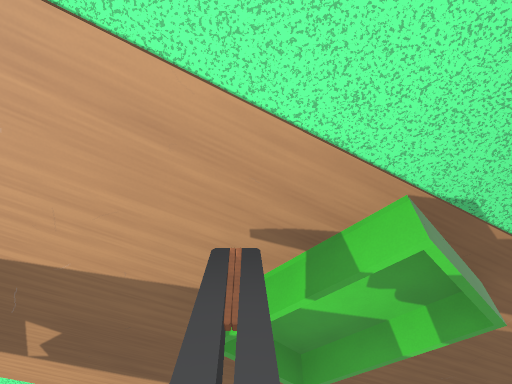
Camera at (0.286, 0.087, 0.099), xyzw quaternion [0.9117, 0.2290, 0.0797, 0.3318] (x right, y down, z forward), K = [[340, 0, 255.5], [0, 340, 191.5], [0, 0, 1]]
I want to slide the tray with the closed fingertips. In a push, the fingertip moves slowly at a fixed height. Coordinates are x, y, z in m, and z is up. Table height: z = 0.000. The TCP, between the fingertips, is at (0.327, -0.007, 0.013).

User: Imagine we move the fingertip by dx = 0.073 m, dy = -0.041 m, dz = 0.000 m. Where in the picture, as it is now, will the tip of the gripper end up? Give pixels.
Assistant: (328, 340)

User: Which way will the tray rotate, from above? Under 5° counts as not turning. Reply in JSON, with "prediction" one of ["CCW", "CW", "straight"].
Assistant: {"prediction": "CCW"}
